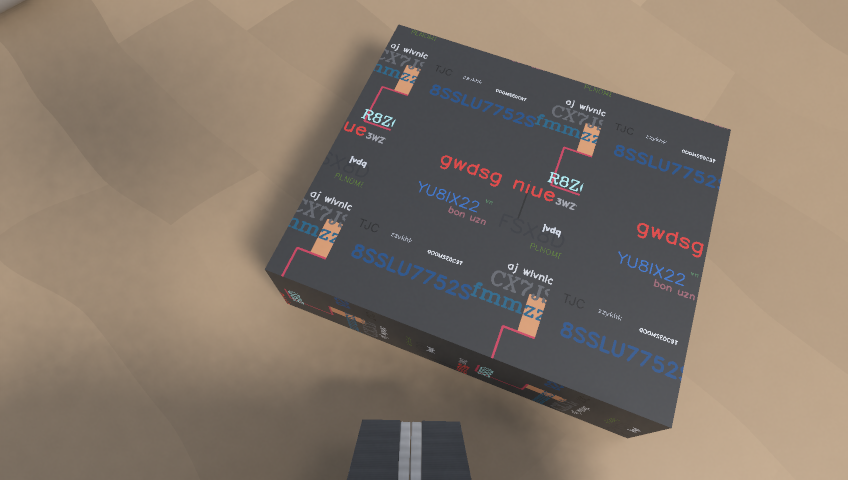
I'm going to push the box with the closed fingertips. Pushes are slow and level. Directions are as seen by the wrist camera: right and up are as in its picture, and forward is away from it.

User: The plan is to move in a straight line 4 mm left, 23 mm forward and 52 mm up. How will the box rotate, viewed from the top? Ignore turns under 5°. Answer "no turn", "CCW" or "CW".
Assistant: CW

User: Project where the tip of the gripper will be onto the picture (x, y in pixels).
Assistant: (397, 214)

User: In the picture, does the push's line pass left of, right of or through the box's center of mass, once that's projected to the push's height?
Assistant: Left of it

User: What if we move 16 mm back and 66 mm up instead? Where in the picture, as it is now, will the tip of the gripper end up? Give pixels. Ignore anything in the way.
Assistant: (408, 136)
